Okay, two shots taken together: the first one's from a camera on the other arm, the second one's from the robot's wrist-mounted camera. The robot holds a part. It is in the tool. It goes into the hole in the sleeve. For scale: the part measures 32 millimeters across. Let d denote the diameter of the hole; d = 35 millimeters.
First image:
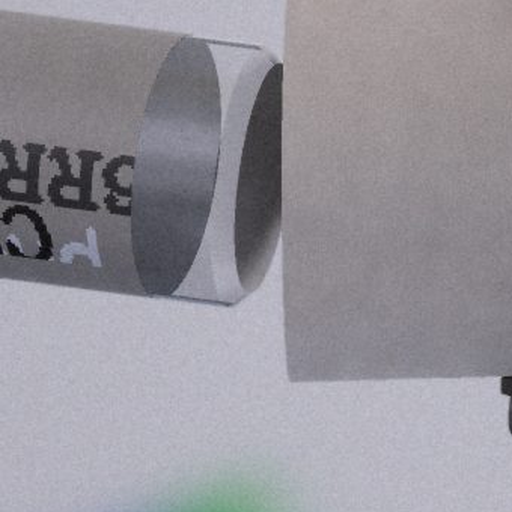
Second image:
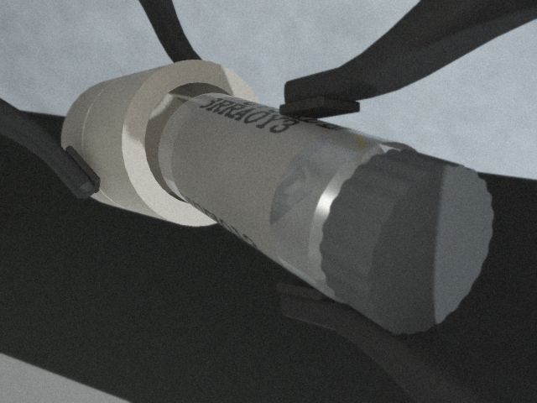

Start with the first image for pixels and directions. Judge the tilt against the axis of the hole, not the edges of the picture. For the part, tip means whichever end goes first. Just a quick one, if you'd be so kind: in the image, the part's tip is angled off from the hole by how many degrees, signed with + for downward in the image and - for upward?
+7°
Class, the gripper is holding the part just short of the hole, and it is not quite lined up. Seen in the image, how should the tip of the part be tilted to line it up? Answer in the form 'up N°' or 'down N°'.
up 7°
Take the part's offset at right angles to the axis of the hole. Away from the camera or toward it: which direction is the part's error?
Away from the camera.
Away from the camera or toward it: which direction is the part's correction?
Toward the camera.
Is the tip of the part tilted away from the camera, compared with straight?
No
